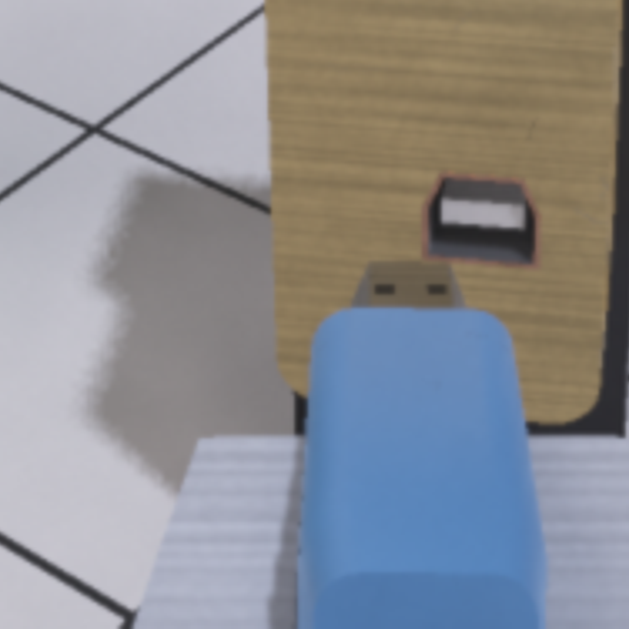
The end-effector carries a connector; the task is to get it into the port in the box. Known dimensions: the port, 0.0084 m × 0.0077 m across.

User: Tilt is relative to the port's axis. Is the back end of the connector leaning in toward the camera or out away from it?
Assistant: toward
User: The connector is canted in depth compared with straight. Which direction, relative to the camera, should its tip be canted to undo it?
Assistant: Toward the camera
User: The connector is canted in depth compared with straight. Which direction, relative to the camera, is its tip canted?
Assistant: Away from the camera
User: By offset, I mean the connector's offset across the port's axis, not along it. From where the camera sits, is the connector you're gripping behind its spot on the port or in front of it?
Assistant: In front
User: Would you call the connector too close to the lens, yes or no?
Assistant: Yes
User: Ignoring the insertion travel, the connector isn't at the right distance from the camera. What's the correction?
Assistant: Move it farther from the camera.
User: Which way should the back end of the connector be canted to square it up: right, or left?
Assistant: It should be canted left.
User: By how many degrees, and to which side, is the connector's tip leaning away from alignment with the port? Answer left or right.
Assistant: 6 degrees, left
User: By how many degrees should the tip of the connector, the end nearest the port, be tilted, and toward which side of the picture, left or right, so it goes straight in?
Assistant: 6° to the right
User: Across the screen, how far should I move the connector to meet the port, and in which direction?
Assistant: 4 mm to the right
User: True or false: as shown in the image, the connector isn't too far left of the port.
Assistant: False
